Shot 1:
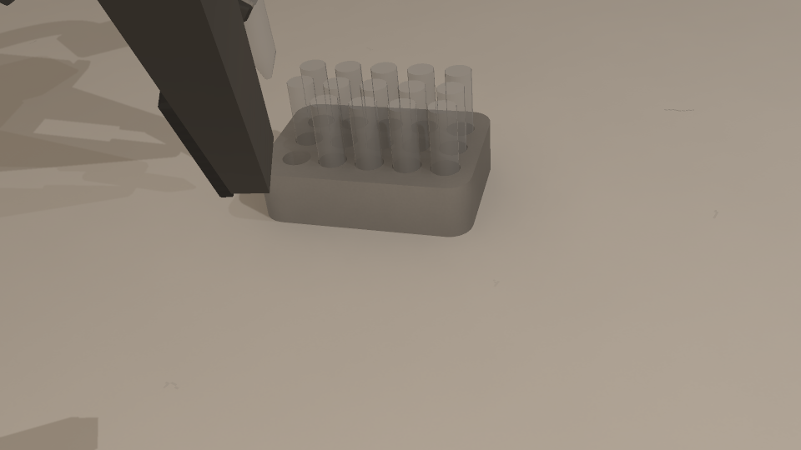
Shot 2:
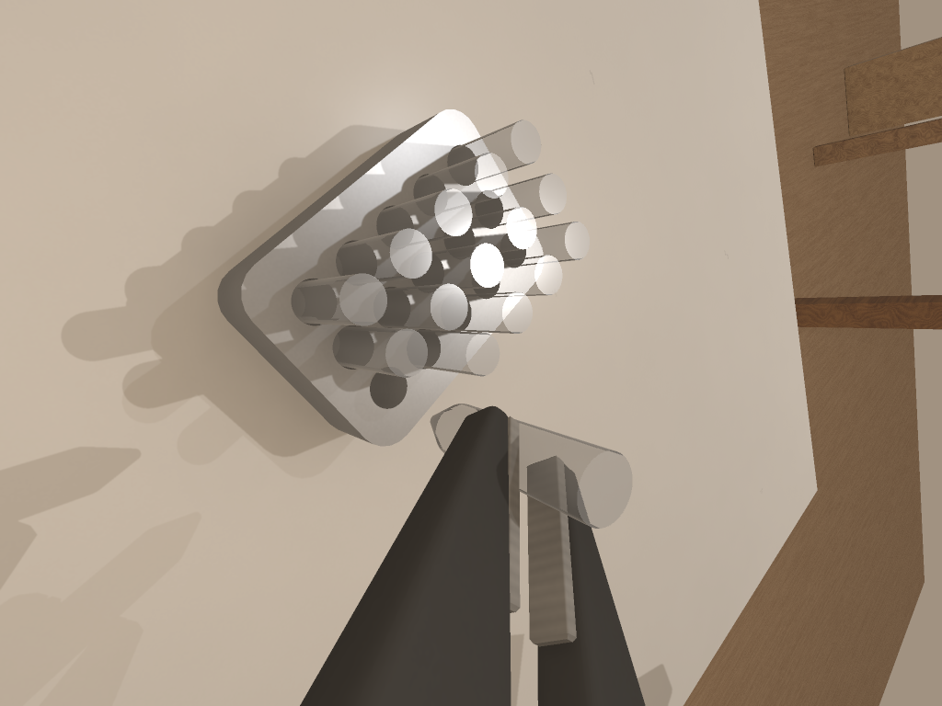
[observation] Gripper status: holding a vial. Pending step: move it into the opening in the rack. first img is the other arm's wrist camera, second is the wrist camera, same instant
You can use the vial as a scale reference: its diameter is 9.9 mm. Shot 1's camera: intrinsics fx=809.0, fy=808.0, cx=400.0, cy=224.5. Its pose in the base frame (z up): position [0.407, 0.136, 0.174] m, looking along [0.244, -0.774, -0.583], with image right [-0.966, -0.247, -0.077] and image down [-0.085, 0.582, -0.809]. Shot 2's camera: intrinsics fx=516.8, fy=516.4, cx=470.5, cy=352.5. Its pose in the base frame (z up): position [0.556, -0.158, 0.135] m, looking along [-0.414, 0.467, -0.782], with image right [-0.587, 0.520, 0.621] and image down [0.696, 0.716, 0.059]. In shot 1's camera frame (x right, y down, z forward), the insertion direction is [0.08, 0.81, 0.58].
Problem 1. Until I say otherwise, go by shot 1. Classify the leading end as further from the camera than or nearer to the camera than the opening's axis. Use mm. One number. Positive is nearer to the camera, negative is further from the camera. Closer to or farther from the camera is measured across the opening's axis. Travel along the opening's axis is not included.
-5.5
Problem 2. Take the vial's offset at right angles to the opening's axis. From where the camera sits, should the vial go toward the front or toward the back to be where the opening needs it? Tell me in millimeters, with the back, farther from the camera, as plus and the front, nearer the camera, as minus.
-5.5 mm
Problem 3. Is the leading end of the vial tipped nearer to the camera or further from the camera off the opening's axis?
nearer
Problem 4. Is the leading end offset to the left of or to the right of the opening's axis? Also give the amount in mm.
4.9 mm left
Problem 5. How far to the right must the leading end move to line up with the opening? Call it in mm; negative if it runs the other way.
4.9
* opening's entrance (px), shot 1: (296, 157)
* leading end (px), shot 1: (268, 78)
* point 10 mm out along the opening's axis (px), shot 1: (292, 134)
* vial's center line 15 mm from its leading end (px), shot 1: (258, 37)
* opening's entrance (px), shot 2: (389, 387)
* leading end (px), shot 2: (435, 420)
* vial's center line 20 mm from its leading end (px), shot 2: (494, 444)
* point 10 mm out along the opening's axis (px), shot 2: (410, 392)
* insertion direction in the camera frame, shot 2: [-0.62, -0.06, 0.78]
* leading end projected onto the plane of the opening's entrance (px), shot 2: (363, 400)
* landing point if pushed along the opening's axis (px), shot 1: (282, 152)
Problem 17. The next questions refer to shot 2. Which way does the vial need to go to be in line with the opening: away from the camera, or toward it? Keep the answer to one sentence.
It needs to go away from the camera.
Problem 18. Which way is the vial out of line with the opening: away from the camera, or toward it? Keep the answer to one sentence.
It is out of line toward the camera.
